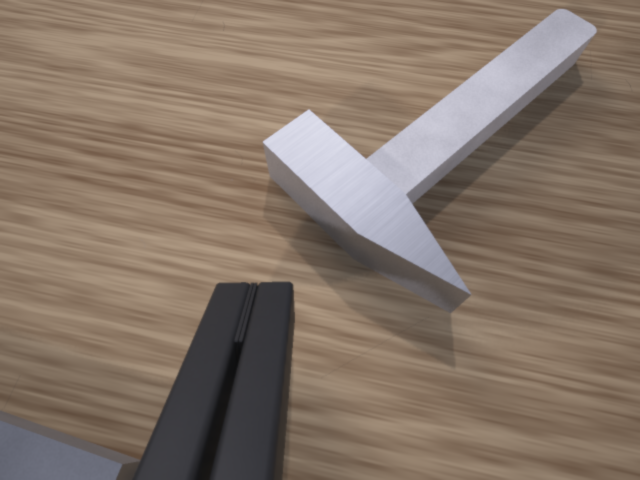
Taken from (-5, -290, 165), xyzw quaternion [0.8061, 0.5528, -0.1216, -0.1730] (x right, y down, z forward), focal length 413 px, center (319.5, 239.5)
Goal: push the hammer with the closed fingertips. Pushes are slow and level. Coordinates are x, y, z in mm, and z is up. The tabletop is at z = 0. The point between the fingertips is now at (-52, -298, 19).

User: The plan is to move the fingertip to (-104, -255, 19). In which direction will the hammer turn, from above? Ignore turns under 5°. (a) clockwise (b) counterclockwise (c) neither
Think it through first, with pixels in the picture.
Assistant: The push goes from (256, 303) to (314, 158).
In the picture, it goes mostly up.
The center of mass is at (363, 192). Projected to the push's height, it's at (364, 184).
The push's line passes left of the center of mass.
Pushing up, left of the center of mass, turns it clockwise.
Answer: a

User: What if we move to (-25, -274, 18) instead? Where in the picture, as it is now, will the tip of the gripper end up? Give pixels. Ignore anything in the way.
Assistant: (345, 351)

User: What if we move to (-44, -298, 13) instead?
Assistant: (264, 329)

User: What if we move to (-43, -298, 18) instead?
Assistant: (262, 328)

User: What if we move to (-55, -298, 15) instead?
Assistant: (253, 299)

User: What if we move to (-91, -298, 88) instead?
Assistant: (168, 85)
